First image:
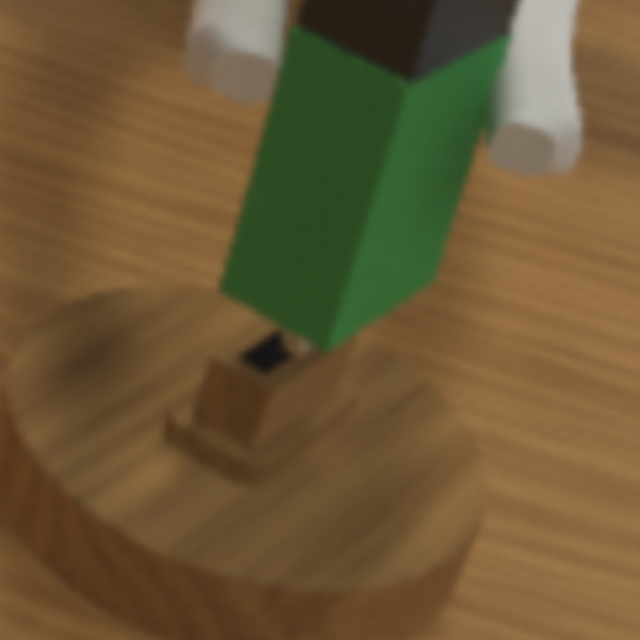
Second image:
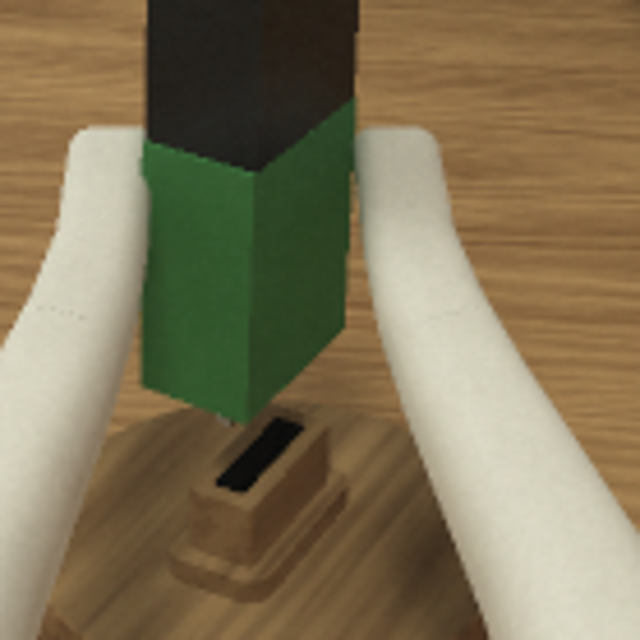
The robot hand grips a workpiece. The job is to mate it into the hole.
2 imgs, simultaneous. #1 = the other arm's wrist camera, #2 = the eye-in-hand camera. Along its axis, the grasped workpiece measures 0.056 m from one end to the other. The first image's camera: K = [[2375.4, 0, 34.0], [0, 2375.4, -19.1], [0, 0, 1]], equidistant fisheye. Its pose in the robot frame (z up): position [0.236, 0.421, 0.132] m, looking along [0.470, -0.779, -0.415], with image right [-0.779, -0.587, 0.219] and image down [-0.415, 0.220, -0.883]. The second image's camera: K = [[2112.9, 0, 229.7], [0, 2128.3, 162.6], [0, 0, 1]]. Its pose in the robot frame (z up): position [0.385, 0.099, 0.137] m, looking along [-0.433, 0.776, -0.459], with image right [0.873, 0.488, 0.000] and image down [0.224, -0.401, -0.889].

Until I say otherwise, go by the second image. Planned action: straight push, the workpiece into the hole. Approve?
No. Move the workpiece 1.7 mm to the right and 3.6 mm nearer to the camera. Then guide it straight in.
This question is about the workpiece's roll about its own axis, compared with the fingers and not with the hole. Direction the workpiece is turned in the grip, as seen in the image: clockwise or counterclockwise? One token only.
clockwise
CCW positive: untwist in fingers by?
+30.8°
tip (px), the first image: (311, 341)
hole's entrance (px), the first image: (286, 342)
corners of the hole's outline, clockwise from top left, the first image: (234, 357), (306, 310), (336, 327), (266, 375)
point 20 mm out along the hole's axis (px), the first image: (348, 155)
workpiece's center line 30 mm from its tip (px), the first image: (401, 45)
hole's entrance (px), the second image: (260, 454)
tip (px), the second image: (243, 408)
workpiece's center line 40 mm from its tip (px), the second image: (255, 31)
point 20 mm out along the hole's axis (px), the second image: (262, 274)
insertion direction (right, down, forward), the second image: [0.00, 0.89, 0.46]
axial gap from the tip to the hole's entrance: 2.9 mm
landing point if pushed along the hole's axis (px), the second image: (243, 433)
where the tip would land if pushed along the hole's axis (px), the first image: (302, 367)
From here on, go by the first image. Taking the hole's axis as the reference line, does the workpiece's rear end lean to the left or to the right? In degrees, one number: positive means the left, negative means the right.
1.4
